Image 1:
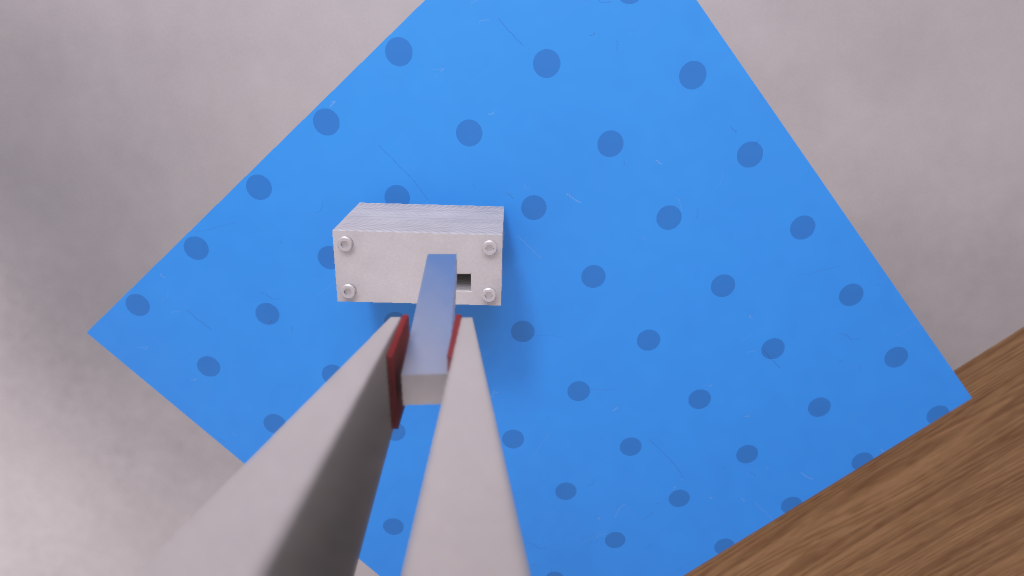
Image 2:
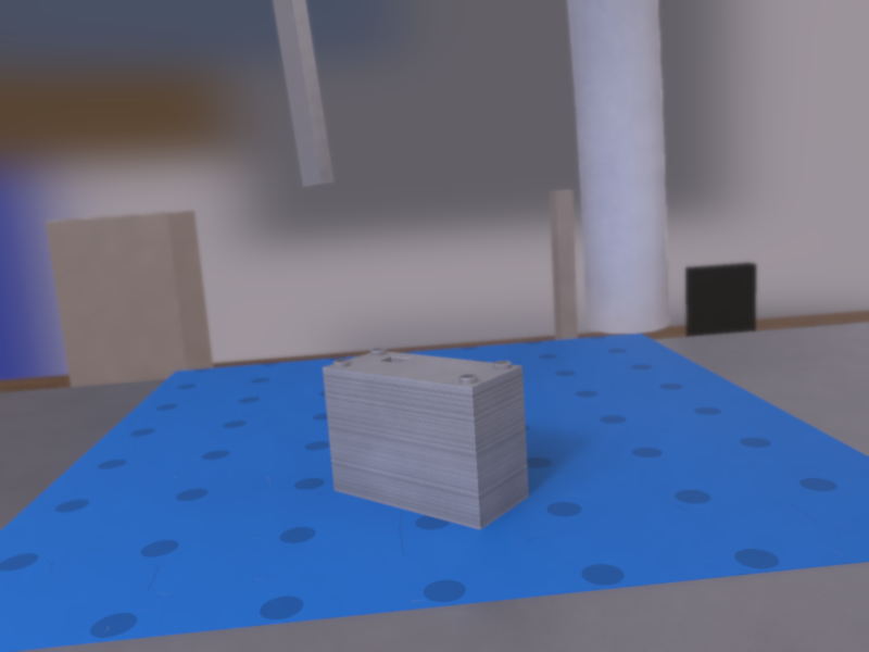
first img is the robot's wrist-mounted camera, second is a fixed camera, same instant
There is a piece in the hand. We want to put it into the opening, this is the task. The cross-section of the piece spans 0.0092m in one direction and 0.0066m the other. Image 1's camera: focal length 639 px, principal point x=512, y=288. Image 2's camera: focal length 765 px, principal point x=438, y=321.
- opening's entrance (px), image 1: x=459, y=282
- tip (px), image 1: x=442, y=263
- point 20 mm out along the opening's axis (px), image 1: x=455, y=299
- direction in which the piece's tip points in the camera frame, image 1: [-0.06, -0.33, 0.94]
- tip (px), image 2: x=318, y=184
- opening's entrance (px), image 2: x=394, y=359
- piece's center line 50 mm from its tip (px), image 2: x=295, y=40
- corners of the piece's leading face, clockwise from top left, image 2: x=303, y=186, x=321, y=183, x=334, y=182, x=316, y=185
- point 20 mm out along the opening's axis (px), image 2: x=390, y=311
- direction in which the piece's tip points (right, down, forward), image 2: [0.14, 0.98, 0.16]
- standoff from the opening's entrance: 72 mm
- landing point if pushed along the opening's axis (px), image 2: x=336, y=378
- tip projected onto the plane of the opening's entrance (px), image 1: x=459, y=209
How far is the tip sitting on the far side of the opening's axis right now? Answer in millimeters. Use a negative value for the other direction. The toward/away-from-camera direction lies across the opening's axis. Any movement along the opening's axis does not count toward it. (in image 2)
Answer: -24
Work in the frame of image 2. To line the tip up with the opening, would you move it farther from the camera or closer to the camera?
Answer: farther
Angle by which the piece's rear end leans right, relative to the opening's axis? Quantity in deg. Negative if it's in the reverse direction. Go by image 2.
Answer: -4
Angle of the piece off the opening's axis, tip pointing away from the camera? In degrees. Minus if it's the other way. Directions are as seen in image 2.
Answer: -1
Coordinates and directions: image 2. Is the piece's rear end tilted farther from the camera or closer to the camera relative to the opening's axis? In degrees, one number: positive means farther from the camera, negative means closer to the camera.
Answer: 1
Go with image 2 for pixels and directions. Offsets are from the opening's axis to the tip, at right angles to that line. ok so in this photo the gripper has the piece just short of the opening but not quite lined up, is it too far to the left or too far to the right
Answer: too far to the left
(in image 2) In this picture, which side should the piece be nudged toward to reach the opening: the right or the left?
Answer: It should be nudged toward the right.
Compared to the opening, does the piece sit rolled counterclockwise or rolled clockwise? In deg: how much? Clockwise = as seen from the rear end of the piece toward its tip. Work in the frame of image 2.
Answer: counterclockwise, 2 deg
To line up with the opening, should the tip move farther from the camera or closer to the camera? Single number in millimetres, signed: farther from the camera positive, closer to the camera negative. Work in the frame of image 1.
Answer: 32
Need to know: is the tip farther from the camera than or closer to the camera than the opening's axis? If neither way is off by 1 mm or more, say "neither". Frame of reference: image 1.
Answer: closer
